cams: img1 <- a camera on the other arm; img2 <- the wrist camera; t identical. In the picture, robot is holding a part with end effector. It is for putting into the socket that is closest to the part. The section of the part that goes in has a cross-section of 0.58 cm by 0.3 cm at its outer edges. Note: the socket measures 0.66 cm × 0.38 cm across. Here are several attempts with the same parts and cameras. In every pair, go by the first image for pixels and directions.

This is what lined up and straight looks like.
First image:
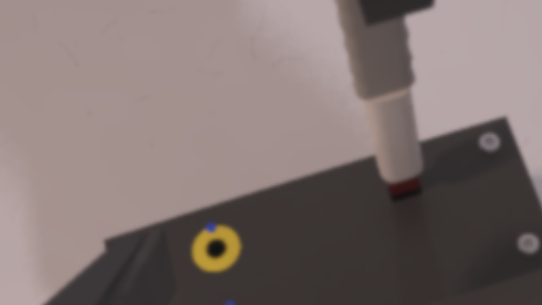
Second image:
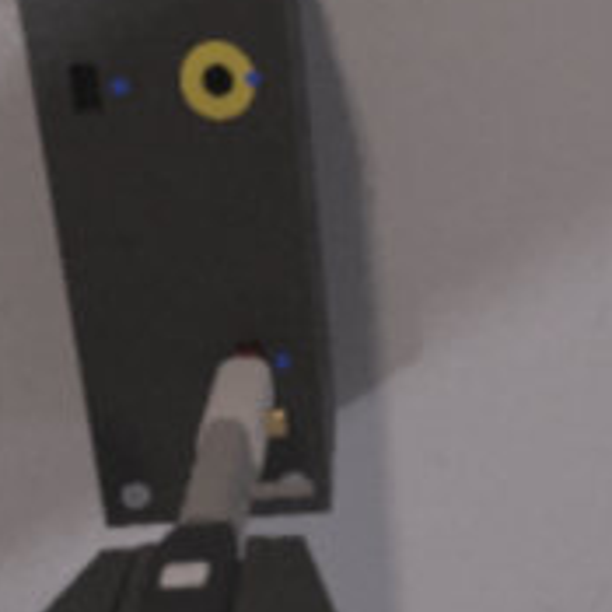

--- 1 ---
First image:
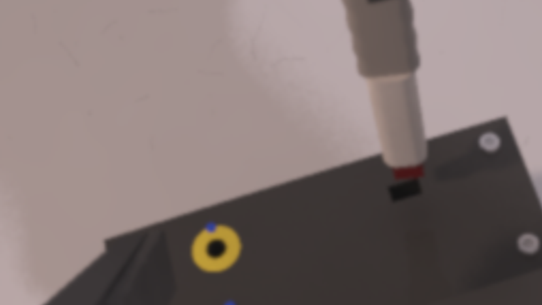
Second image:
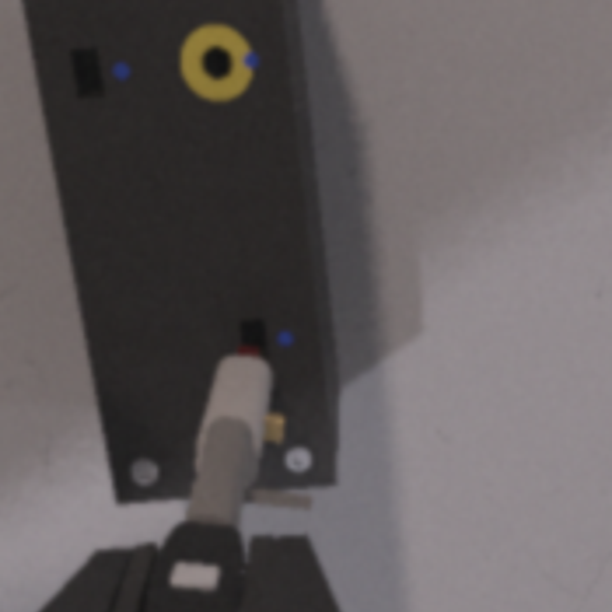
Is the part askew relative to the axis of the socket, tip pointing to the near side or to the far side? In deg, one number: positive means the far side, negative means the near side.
0
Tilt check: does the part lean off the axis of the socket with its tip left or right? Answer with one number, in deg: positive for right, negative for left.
0
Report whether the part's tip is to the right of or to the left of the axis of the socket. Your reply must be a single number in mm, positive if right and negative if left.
1.4
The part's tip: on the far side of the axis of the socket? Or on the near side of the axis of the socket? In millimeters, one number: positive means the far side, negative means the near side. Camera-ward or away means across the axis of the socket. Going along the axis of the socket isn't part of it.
-0.5
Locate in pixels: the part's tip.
[409, 172]
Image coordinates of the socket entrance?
[405, 190]
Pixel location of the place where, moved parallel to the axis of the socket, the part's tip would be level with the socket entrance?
[412, 190]

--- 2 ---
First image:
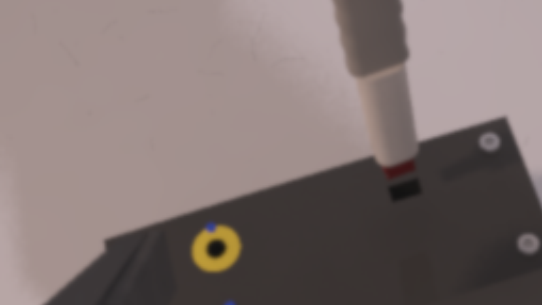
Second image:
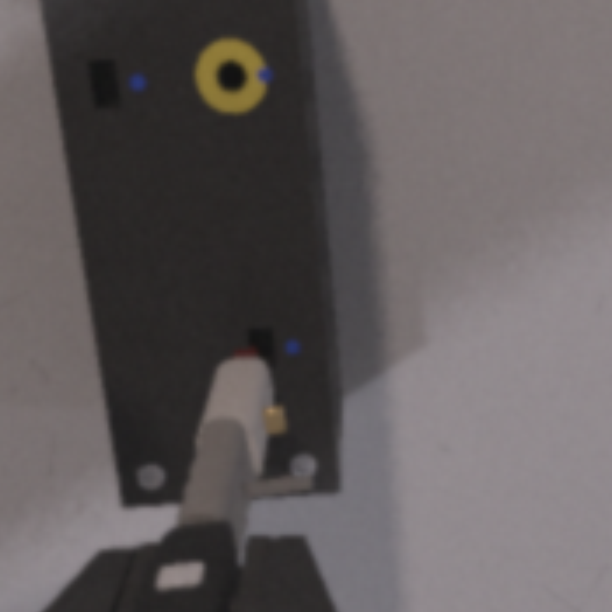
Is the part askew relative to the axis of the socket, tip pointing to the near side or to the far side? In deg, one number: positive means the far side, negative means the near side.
0
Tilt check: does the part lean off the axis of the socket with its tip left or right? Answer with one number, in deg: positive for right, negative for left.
0
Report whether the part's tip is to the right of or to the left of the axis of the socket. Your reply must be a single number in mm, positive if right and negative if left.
-0.4
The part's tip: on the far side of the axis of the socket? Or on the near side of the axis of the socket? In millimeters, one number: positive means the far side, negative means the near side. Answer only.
-1.2
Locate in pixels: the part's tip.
[399, 169]
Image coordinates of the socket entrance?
[405, 190]
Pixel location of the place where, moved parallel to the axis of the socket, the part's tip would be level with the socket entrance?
[404, 195]

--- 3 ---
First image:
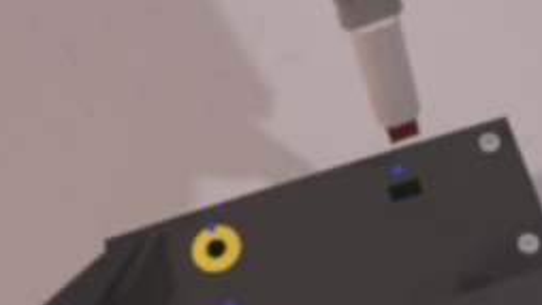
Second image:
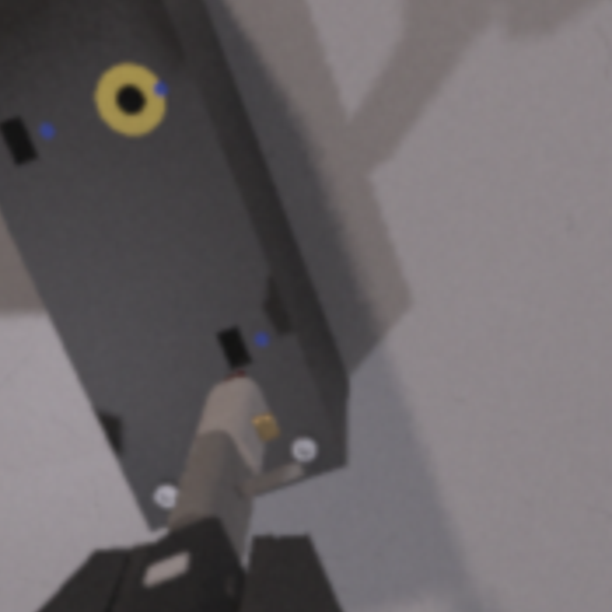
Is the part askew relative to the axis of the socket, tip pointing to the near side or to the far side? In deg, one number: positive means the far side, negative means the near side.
-1
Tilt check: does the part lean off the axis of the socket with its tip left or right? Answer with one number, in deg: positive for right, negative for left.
3
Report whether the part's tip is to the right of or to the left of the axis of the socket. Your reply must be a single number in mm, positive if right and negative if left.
1.7
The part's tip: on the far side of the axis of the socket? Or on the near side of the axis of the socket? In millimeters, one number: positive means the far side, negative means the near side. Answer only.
2.3
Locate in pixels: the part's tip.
[403, 133]
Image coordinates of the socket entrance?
[405, 190]
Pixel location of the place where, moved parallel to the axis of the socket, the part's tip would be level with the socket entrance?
[411, 178]
